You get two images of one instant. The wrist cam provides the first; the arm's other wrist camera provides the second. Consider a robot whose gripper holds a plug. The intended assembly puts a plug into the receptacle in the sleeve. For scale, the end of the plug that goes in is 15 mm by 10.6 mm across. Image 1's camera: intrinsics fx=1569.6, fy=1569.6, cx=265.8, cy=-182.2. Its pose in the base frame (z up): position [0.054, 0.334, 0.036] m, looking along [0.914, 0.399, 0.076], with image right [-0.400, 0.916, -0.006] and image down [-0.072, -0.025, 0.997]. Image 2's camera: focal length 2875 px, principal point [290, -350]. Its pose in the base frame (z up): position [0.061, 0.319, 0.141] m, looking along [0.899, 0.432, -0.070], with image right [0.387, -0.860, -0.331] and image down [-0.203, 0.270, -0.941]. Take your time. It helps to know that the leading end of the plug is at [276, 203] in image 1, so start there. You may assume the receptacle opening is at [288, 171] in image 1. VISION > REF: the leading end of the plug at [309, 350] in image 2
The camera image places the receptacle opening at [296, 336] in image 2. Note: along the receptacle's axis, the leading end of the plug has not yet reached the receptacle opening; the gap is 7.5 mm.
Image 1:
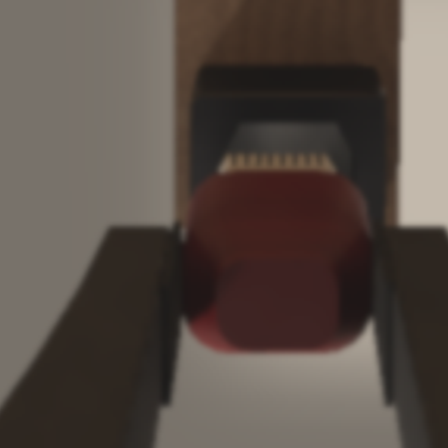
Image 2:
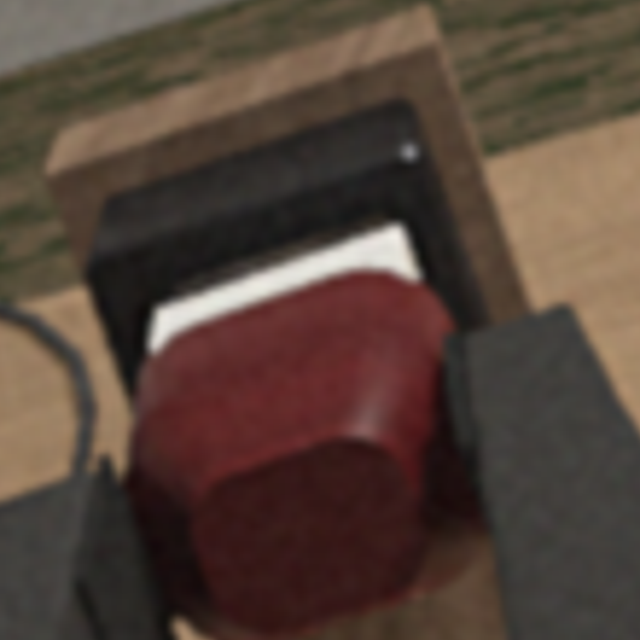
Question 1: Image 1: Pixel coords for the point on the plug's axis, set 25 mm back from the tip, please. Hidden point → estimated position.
[277, 290]

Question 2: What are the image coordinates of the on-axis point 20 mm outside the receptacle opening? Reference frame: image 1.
[289, 231]

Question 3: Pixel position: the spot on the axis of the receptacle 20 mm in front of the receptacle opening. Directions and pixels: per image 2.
[295, 452]

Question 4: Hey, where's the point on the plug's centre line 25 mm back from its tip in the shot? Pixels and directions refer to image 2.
[309, 510]

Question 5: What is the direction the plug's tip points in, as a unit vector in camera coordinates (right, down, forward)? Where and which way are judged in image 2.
[0.01, -0.08, 1.00]

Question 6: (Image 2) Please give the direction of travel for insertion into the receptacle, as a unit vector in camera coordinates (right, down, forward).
[0.01, -0.08, 1.00]

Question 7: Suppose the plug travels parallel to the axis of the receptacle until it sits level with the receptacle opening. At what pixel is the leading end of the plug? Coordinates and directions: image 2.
[309, 311]

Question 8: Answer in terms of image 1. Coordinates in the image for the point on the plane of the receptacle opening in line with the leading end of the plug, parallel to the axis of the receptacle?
[276, 181]

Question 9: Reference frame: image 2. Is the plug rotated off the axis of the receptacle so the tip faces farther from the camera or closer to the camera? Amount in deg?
0 degrees

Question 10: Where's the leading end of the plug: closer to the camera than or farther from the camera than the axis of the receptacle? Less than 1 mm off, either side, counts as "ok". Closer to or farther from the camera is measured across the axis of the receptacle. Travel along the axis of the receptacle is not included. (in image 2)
Closer

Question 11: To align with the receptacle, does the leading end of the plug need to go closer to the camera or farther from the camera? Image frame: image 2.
Farther

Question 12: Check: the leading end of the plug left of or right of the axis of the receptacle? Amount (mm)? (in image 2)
Right, 0.8 mm

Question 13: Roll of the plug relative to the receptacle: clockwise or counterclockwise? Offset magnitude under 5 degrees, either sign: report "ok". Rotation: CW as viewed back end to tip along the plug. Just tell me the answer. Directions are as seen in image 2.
ok
